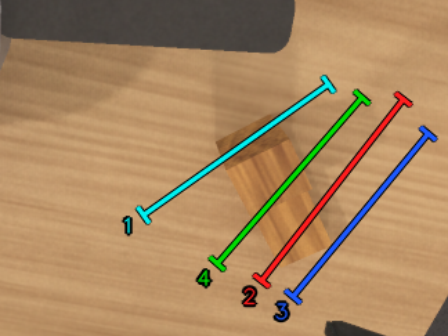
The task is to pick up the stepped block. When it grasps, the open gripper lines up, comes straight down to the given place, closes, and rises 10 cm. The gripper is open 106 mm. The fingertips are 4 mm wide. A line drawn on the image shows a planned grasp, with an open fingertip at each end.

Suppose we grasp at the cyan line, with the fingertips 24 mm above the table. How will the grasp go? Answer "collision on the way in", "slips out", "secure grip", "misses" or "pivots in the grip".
secure grip
